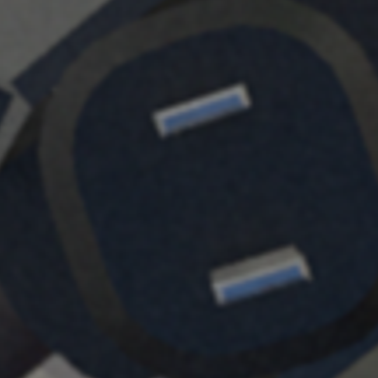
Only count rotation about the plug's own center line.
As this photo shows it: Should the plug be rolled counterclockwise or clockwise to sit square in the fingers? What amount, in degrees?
Counterclockwise, 21°

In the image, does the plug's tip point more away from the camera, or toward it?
Toward

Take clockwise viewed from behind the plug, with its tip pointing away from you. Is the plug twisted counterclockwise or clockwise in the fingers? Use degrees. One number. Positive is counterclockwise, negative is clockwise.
+21
